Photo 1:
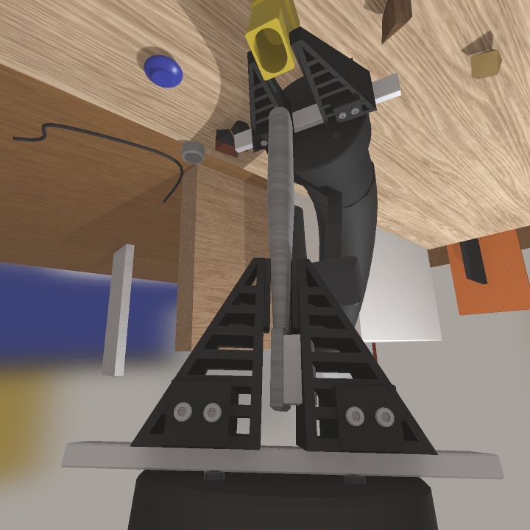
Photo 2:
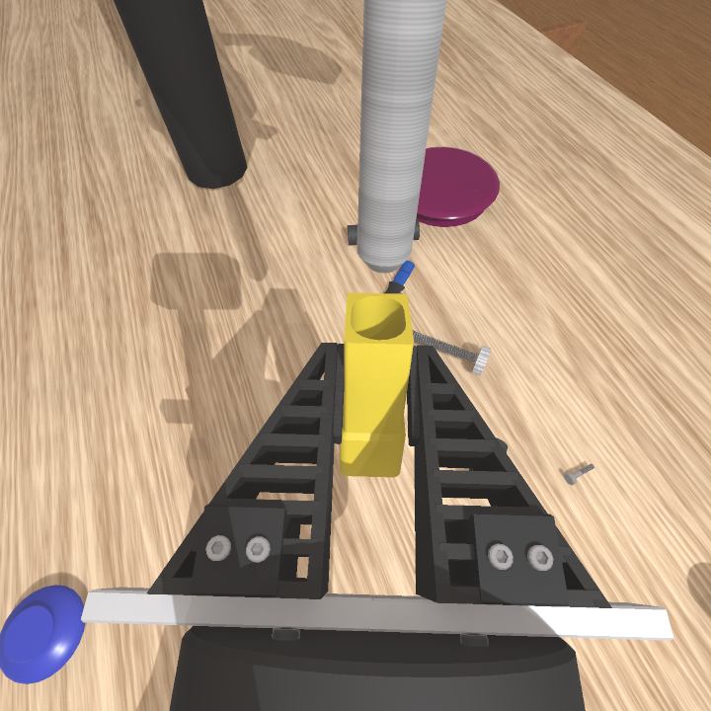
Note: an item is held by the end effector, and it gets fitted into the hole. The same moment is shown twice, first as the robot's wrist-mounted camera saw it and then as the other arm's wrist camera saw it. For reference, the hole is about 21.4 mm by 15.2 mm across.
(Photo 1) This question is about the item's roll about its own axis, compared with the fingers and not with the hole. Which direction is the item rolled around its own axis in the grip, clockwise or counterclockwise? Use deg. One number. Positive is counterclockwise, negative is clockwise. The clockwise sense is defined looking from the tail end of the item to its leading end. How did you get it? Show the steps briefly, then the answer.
Across its leading end, its midline runs from (275, 117) to (286, 114)
Square in the fingers, that would run from (274, 115) to (286, 116)
So it's rolled about 17° counterclockwise
Answer: 17
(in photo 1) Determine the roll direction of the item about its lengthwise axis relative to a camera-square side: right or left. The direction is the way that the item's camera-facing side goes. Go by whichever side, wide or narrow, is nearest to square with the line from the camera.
left
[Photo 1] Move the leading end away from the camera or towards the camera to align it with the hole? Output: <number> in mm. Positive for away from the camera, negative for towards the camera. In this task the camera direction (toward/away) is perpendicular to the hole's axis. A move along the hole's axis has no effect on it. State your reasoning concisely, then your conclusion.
Photo 1: leading end at (280, 115), hole at (270, 51)
Photo 2: leading end at (384, 258), hole at (378, 316)
Let g be the gap along the axis, d the offset away from photo 1's camera, and s the offset to the right in photo 1
s ≈ 9.6 mm
In photo 1 it looks 26.0 mm out along the axis: 0.38 g + 0.92 d - 0.06 s = 26.0
In photo 2 it looks 11.8 mm out along the axis: 0.82 g - 0.51 d - 0.26 s = 11.8
Solving: g = 28.2 mm, d = 17.3 mm
Answer: -17.3
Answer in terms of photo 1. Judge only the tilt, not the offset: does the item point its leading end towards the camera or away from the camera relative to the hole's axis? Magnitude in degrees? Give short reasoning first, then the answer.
Leading end at (280, 115)
50 mm back along its center line: (280, 191)
If it were straight, that would be at (274, 181)
The difference has a component of 9.7 px away from the camera
At about 1.75 px/mm, that's 9.7 / 1.75 = 5.5 mm
Its tail end leans asin(5.5 / 50) = 6° that way, so its leading end points towards the camera
Answer: 6 degrees towards
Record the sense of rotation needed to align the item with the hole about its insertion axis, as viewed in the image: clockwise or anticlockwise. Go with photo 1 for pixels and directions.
anticlockwise
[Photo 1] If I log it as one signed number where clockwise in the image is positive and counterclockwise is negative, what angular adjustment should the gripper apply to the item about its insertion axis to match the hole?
-8°
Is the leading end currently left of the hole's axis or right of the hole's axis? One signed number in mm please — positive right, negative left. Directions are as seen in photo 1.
9.6
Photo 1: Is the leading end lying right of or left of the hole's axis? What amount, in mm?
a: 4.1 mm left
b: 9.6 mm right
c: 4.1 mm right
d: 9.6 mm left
b
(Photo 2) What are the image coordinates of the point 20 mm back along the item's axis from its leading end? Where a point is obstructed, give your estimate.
(393, 157)
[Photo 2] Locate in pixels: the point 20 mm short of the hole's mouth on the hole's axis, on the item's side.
(382, 250)
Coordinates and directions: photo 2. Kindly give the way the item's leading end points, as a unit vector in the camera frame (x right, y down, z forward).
[-0.02, 0.67, 0.74]
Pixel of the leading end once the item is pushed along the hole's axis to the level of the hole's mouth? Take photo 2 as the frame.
(377, 362)
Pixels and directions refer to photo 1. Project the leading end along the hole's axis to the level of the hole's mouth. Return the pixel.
(283, 88)
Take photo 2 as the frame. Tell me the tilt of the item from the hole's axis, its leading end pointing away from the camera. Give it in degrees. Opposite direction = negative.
8
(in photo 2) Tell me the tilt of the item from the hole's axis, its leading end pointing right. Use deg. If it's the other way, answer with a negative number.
-1
